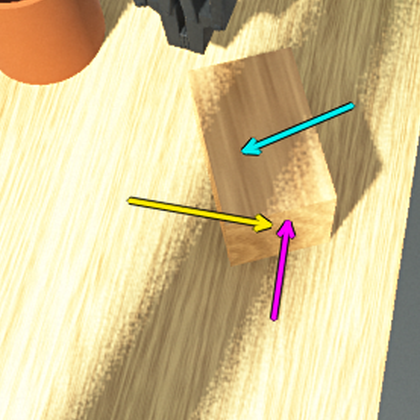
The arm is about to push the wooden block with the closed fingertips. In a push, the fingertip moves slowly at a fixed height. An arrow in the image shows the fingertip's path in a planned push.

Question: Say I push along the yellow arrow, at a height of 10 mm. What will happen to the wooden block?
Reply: It slides, and turns counterclockwise by about 45° (seen from above).
